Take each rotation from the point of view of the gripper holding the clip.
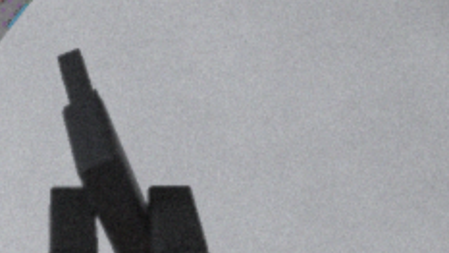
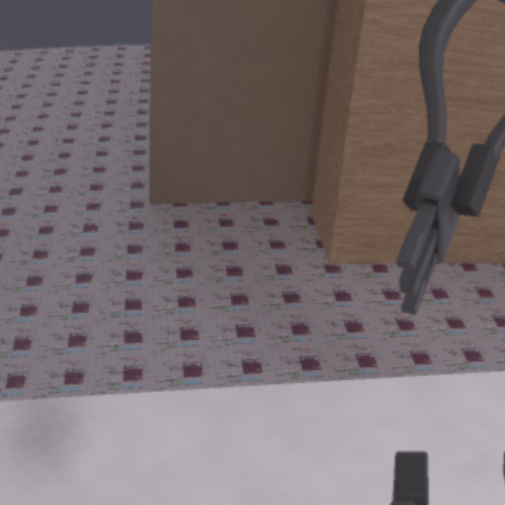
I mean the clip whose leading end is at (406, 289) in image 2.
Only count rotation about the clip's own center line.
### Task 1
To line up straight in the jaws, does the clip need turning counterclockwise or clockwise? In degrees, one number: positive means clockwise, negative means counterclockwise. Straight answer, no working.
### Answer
20.4
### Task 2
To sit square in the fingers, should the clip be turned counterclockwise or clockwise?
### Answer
Clockwise
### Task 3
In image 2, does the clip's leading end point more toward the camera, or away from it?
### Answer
Toward
